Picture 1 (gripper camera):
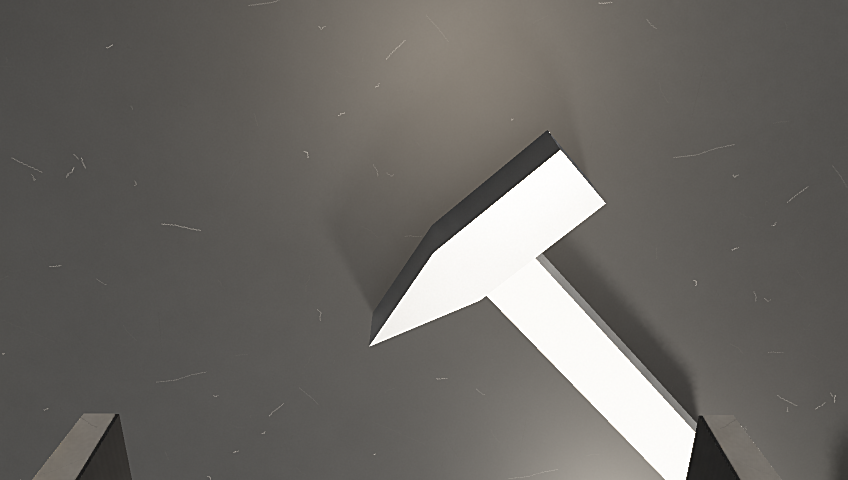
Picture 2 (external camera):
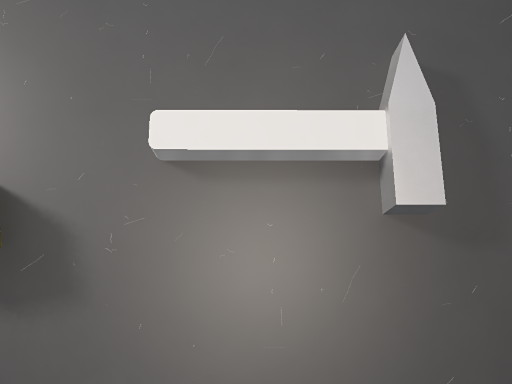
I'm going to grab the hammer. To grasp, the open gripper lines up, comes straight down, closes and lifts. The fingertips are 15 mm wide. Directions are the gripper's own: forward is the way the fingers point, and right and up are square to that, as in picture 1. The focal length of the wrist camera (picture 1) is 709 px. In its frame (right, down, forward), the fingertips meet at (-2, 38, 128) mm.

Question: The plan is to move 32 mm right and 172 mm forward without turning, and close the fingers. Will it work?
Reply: No.

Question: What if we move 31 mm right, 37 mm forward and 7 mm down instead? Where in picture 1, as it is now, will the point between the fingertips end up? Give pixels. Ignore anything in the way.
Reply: (543, 365)

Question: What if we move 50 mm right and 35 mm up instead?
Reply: (723, 276)

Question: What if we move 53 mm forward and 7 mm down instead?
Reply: (411, 329)

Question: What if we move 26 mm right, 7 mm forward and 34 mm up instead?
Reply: (562, 262)

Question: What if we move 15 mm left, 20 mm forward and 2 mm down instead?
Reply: (339, 389)

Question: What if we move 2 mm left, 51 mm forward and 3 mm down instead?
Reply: (405, 318)
